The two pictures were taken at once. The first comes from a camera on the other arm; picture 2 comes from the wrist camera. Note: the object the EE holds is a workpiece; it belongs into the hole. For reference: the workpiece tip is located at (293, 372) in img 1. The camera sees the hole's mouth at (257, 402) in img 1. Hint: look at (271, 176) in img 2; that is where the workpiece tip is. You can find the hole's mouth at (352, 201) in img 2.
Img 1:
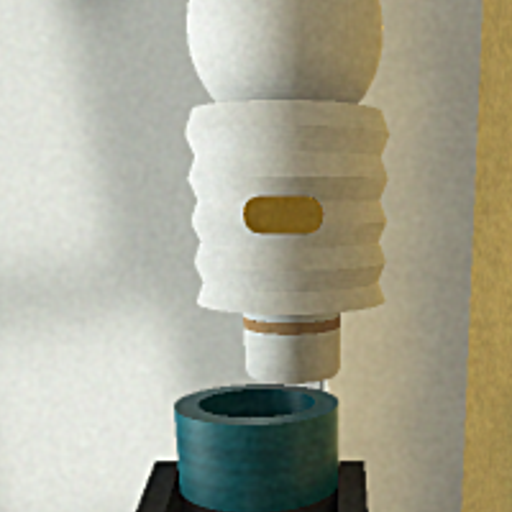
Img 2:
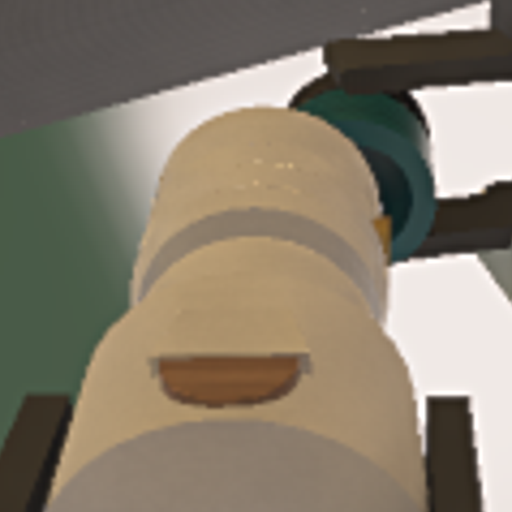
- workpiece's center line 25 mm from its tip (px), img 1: (290, 218)
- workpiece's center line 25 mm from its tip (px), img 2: (265, 256)
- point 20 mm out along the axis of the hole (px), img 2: (350, 264)
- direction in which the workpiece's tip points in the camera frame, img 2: [-0.05, -0.57, 0.82]
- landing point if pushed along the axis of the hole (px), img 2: (272, 169)
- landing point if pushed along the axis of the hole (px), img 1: (293, 385)

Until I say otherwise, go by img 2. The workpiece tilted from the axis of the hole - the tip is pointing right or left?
left

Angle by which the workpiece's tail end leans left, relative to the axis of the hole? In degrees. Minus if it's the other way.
-2

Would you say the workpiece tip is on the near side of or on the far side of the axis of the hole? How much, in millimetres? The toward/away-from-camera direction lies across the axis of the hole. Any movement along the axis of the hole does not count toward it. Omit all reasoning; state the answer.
3.6 mm to the near side

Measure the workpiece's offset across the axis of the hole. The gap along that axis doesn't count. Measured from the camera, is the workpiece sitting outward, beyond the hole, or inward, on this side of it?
Inward

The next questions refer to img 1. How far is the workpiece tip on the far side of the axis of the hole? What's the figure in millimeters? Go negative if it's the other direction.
11.3

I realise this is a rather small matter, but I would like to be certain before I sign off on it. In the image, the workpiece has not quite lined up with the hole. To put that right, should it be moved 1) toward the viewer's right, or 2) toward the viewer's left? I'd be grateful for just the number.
2
